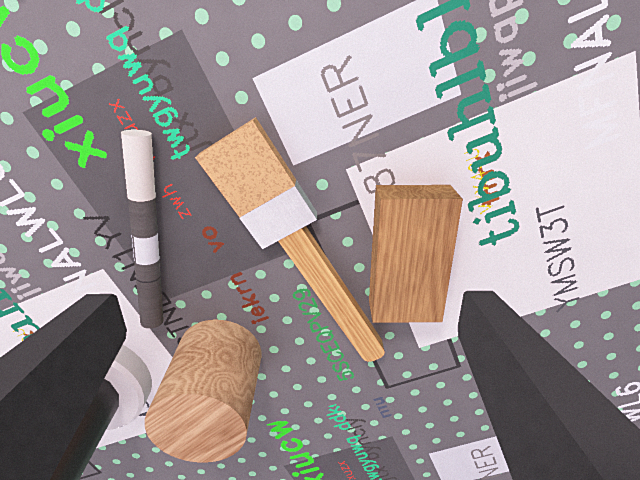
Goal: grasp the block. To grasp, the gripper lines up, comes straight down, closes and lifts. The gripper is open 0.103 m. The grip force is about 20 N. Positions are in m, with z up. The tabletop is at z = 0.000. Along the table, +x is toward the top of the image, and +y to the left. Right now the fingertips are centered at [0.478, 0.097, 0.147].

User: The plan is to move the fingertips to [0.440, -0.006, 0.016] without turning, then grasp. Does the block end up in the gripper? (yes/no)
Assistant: no
